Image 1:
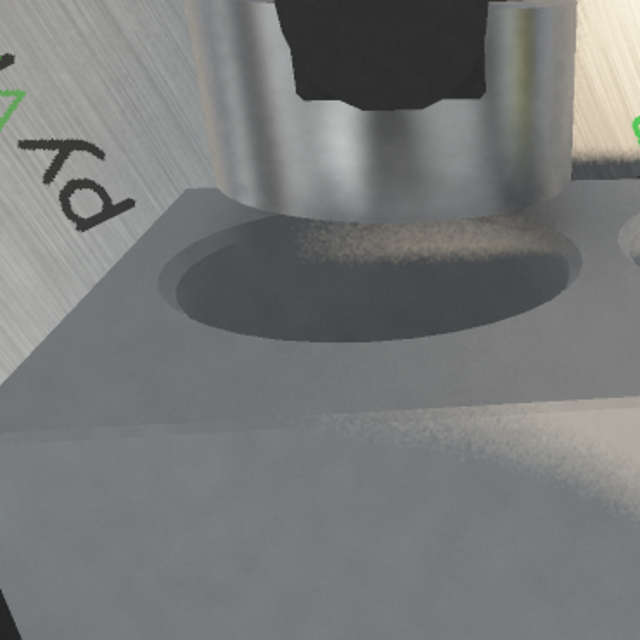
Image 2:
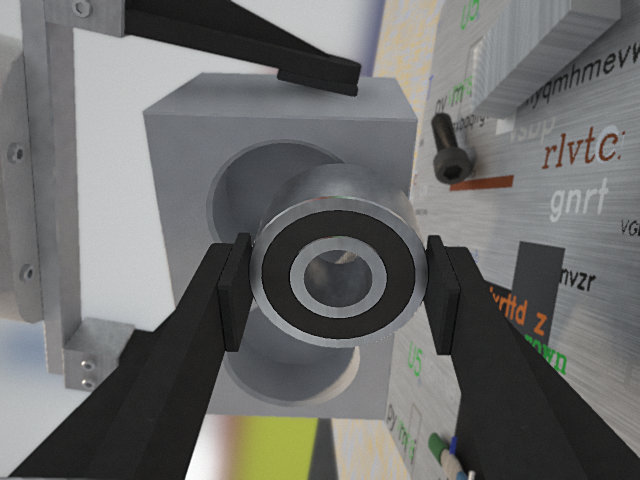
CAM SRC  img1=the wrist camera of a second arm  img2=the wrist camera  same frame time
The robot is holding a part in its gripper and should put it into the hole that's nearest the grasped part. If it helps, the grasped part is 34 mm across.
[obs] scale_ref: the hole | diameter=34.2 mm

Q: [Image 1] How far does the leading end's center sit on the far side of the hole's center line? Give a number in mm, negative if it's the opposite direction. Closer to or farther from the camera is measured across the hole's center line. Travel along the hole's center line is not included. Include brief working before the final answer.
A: Image 1: leading end at [399, 171], hole at [379, 257]
Image 2: leading end at [339, 238], hole at [287, 219]
Let g be the gap along the axis, d the offset away from image 1's camera, and s the offset to the right in image 1
s ≈ 2.6 mm
In image 1 it looks 8.3 mm out along the axis: 0.95 g + 0.32 d - 0.01 s = 8.3
In image 2 it looks 11.8 mm across the axis (right is positive): 0.96 d + 0.28 s = 11.8
Solving: g = 4.9 mm, d = 11.5 mm
Answer: 11.5
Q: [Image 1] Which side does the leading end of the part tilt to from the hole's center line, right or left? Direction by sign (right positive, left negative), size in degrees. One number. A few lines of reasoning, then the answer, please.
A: Leading end at [399, 171]
10 mm back along its center line: [392, 62]
If it were straight, that would be at [390, 62]
The difference has a component of 2.0 px right
At about 10.95 px/mm, that's 2.0 / 10.95 = 0.2 mm
Its rear end leans asin(0.2 / 10) = 1° that way, so its leading end points left
Answer: -1
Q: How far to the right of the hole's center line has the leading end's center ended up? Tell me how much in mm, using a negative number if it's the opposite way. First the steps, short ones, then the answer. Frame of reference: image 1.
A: Leading end at [399, 171], hole at [379, 257]
Gap along the axis ≈ 4.8 mm
Pushed straight in, it lands at [403, 219]
Its miss has a component of 27.2 px right
Scale that way ≈ 10.64 px/mm
Offset = 27.2 / 10.64 = 2.6 mm
Answer: 2.6
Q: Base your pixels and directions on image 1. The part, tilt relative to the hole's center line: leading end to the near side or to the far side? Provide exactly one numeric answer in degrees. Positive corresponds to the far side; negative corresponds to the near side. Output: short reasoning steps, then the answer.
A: If it were straight, the part would be seen about 77° from end-on
It's seen about 76° from end-on
Its rear end leans 77 - 76 = 1° to the near side, so its leading end points to the far side
Answer: 1
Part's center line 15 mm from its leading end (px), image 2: [338, 276]
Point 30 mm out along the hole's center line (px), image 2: [269, 296]
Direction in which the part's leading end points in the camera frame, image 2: [0.03, -0.49, 0.87]
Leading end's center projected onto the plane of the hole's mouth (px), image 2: [339, 228]
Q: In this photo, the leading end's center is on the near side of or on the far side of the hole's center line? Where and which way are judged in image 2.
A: Far side
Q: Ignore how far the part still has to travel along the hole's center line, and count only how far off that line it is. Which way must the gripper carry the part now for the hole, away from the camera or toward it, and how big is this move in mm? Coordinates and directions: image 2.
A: Toward the camera, 0.7 mm.
